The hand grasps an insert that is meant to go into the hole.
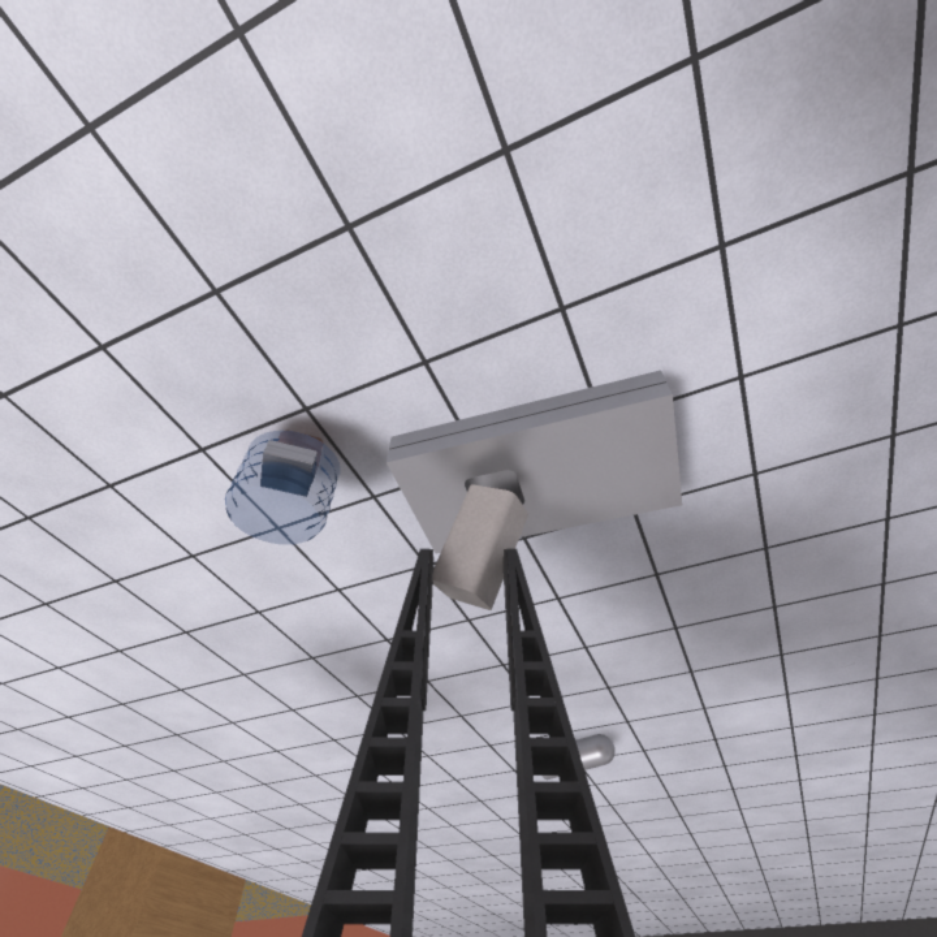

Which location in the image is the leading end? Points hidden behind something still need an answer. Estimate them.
[499, 500]

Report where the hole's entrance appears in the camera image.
[495, 492]

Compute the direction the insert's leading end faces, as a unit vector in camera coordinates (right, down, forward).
[0.38, -0.84, 0.39]

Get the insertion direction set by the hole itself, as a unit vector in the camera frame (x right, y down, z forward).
[0.01, -0.66, 0.75]

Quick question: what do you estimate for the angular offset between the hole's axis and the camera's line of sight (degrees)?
44 degrees

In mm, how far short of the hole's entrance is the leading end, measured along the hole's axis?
6 mm

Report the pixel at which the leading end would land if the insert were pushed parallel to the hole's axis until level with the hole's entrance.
[498, 486]

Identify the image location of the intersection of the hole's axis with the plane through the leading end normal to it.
[495, 507]

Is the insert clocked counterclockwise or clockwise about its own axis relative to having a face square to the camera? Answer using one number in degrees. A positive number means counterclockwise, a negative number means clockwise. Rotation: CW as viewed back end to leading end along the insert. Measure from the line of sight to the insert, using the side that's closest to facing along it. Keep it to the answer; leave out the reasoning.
31

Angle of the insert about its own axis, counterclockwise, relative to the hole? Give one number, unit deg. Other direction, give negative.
3

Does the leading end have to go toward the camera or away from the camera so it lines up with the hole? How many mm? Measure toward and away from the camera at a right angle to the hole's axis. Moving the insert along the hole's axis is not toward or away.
Away, 3 mm

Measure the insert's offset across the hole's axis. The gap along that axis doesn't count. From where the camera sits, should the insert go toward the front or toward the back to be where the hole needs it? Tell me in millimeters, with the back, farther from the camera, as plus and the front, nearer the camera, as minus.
+3 mm

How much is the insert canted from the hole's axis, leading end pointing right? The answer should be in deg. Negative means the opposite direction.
23

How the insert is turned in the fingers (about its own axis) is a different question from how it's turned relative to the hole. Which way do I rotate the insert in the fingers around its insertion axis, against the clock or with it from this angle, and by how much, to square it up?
With the clock, 25°

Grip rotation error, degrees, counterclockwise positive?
+25°

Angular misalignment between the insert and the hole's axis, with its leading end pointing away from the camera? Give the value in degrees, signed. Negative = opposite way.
-22

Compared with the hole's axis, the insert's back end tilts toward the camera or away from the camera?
Away

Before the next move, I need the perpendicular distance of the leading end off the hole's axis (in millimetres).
3 mm

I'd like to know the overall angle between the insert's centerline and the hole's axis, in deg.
31 degrees
